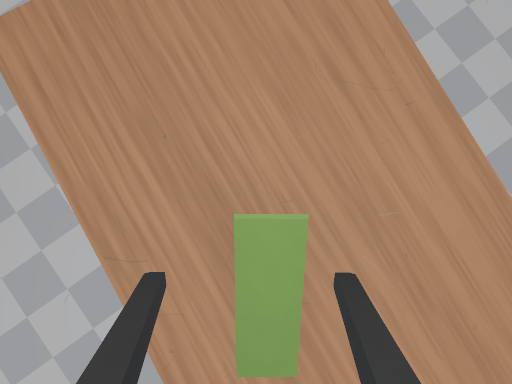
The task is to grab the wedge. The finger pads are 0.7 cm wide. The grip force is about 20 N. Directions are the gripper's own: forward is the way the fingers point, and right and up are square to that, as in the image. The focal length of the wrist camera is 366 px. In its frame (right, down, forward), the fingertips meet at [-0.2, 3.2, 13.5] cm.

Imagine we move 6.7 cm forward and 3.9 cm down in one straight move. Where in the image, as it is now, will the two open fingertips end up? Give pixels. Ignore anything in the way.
[196, 259] and [303, 259]

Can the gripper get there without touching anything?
No

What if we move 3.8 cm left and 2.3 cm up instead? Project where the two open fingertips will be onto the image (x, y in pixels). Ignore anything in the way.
[48, 223] and [231, 224]

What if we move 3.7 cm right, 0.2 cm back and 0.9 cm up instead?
[267, 261] and [441, 262]
